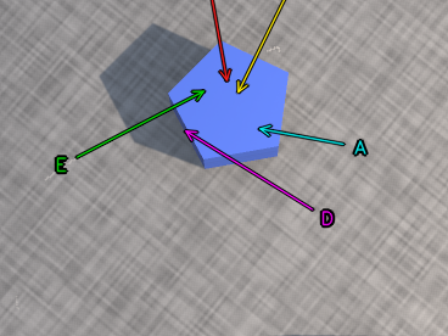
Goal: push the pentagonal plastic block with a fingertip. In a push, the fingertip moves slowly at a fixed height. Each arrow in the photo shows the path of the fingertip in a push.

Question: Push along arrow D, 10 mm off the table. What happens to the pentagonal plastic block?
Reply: It slides, and turns clockwise by about 35° (seen from above).
